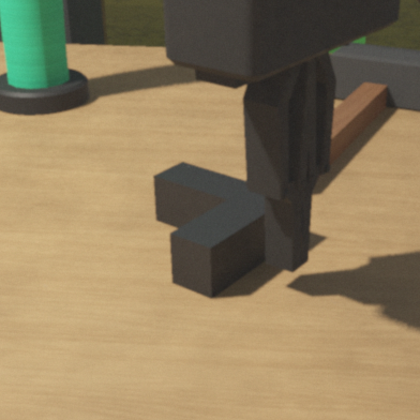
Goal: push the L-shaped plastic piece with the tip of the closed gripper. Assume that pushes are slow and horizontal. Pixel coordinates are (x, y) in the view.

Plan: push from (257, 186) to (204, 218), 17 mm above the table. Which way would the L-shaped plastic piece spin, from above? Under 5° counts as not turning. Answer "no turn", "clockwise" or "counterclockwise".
counterclockwise
